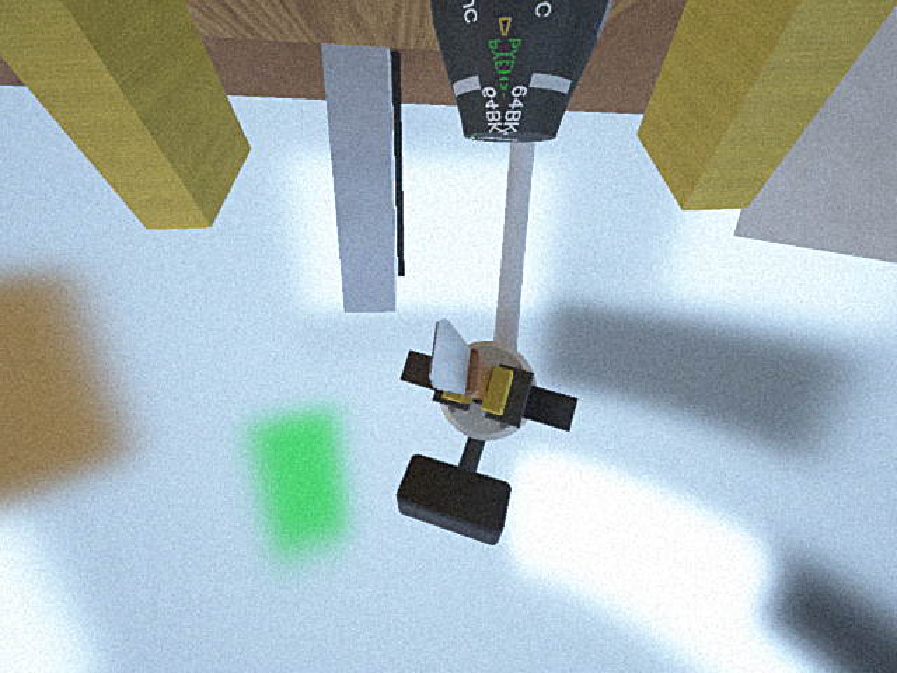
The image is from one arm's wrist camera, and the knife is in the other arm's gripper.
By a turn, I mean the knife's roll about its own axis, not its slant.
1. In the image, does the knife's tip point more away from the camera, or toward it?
Toward
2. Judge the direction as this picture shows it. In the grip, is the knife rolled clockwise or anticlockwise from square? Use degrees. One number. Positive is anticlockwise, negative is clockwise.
9
